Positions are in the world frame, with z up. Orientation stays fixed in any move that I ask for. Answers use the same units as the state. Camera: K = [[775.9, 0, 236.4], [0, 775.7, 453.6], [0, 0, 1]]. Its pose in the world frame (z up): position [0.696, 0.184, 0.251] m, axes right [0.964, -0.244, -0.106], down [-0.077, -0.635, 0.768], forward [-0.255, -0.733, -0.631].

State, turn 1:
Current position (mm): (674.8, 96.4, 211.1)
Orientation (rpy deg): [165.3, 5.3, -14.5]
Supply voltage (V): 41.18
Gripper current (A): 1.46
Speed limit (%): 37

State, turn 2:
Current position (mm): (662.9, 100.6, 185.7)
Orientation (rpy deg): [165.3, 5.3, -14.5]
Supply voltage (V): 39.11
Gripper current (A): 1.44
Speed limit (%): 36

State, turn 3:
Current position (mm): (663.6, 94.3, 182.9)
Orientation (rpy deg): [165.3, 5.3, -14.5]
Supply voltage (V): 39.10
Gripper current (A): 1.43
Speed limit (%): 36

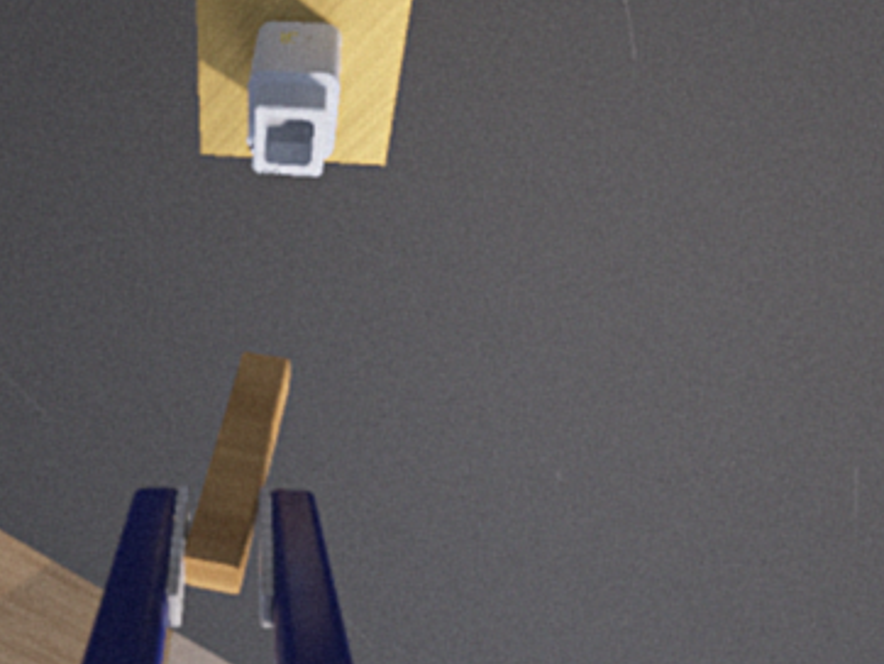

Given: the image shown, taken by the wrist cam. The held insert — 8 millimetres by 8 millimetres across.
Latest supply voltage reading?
39.10 V
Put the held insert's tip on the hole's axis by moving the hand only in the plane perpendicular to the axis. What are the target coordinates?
(668.5, 112.2, 182.9)
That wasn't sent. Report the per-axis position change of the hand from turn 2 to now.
(0.7, -6.3, -2.8)
